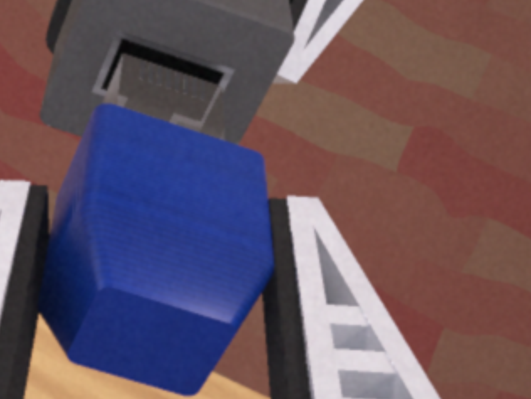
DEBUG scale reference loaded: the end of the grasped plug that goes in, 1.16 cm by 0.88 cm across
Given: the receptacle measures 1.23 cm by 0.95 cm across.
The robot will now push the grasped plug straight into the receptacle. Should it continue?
Yes. It's lined up and straight, so push it straight in.

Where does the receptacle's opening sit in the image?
(162, 80)

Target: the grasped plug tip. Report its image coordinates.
(162, 92)

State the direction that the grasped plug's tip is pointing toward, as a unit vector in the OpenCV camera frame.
[0.08, -0.55, 0.83]

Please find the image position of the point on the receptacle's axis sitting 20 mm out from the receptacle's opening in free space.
(155, 196)

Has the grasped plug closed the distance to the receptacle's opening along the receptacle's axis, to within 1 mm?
no

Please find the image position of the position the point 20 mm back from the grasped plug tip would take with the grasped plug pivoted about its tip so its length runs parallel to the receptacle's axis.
(155, 212)

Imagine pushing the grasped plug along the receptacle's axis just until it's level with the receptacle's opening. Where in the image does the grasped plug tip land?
(162, 79)
